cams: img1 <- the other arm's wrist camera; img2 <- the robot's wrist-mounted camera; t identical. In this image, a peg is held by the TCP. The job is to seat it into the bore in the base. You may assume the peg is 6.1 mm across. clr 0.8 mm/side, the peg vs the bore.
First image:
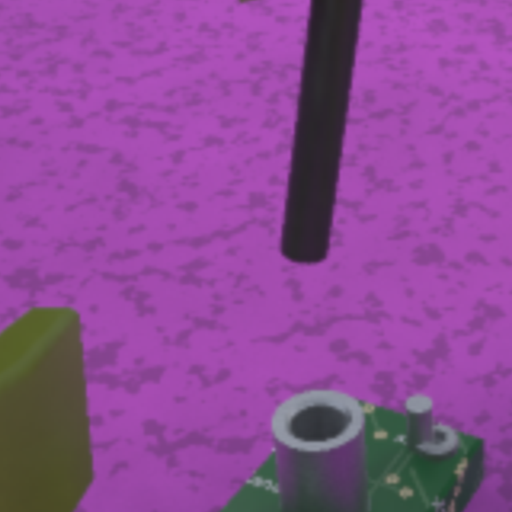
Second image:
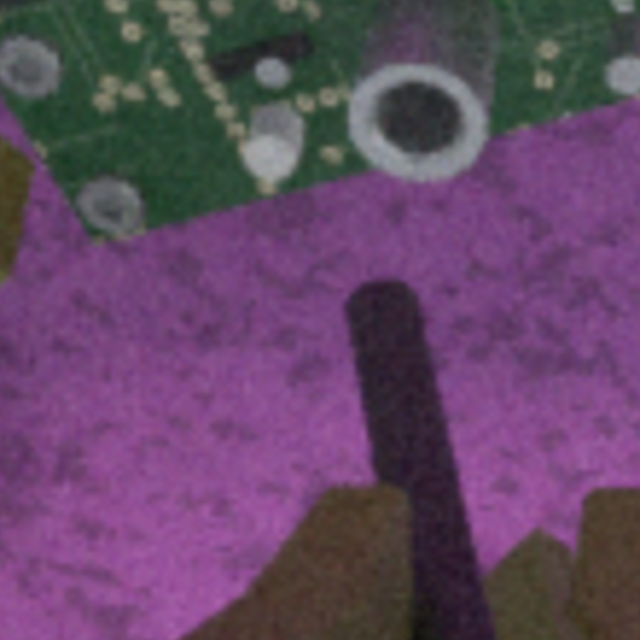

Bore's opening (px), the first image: (317, 419)
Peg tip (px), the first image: (303, 256)
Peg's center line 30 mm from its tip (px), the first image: (334, 22)
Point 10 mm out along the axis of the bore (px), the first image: (312, 361)
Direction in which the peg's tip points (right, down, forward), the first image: [-0.17, 0.92, 0.35]
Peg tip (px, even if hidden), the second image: (381, 304)
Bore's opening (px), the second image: (417, 123)
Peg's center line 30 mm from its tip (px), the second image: (434, 567)
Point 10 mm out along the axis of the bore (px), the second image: (404, 187)
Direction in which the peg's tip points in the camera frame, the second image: [-0.24, -0.61, 0.75]
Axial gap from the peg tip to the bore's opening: 26 mm
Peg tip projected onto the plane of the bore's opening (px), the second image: (417, 122)
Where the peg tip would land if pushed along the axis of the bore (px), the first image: (317, 418)

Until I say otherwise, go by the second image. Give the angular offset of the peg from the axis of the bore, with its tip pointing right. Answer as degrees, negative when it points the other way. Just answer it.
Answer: -14

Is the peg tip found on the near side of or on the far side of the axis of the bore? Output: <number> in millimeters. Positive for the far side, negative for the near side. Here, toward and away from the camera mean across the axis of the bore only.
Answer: 0
